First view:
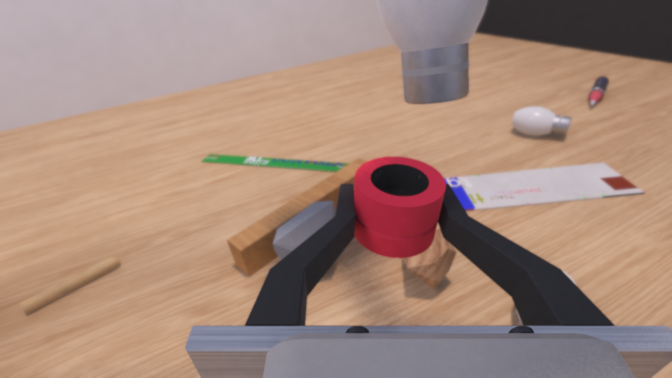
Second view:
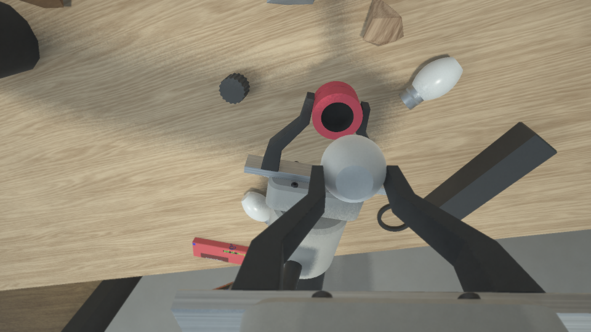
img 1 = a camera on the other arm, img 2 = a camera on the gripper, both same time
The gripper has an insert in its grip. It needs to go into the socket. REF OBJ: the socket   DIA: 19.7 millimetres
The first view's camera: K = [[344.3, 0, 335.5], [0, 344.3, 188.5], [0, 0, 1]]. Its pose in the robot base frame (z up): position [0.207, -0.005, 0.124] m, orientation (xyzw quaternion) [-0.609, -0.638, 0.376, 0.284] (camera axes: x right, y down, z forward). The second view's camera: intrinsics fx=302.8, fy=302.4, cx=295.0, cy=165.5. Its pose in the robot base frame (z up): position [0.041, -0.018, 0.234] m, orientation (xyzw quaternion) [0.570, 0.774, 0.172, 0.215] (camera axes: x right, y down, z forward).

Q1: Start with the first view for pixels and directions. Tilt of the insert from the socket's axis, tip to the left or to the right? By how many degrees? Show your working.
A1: Tip at (435, 98)
20 mm back along its center line: (432, 19)
If it were straight, that would be at (449, 19)
The difference has a component of 16.6 px to the left
At about 4.1 px/mm, that's 16.6 / 4.1 = 4.0 mm
Its rear end leans asin(4.0 / 20) = 12° that way, so its tip points to the right
=> 12° right
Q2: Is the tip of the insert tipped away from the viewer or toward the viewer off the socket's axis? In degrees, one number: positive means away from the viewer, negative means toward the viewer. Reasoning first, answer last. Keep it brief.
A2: If it were straight, the insert would be seen about 70° from end-on
It's seen about 82° from end-on
Its rear end leans 82 - 70 = 12° away from the viewer, so its tip points toward the viewer
=> -12
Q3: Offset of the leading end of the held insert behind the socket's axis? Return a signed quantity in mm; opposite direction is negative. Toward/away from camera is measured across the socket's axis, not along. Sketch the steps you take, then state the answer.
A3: The first view: tip at (435, 98), socket at (399, 179)
The second view: tip at (350, 150), socket at (337, 117)
Let g be the gap along the axis, d the offset away from the first view's camera, and s the offset to the right in the first view
s ≈ 7.0 mm
In the first view it looks 23.5 mm out along the axis: 0.84 g + 0.55 d - 0.02 s = 23.5
In the second view it looks 18.2 mm out along the axis: 0.42 g - 0.72 d + 0.55 s = 18.2
Solving: g = 29.8 mm, d = -2.5 mm
=> -2.5
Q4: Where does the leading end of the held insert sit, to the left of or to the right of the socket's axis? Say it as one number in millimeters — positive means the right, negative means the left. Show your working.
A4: Tip at (435, 98), socket at (399, 179)
Gap along the axis ≈ 29.8 mm
Pushed straight in, it lands at (420, 186)
Its miss has a component of 21.4 px to the right
Scale that way ≈ 3.06 px/mm
Offset = 21.4 / 3.06 = 7.0 mm
=> +7.0
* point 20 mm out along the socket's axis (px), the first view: (406, 124)
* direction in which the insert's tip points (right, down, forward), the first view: [0.14, 0.92, 0.36]
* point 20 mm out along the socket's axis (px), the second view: (339, 132)
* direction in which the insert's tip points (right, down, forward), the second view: [0.14, -0.31, 0.94]
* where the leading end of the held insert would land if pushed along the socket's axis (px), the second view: (345, 125)
